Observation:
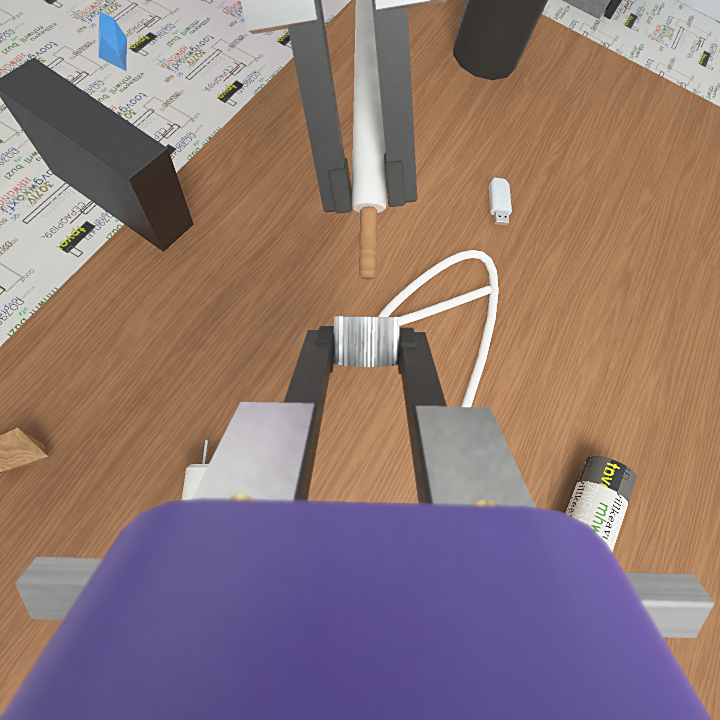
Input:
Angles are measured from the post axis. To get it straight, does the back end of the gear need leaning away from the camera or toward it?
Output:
Toward the camera

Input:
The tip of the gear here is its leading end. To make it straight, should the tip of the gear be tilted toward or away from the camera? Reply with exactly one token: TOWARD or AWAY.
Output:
AWAY
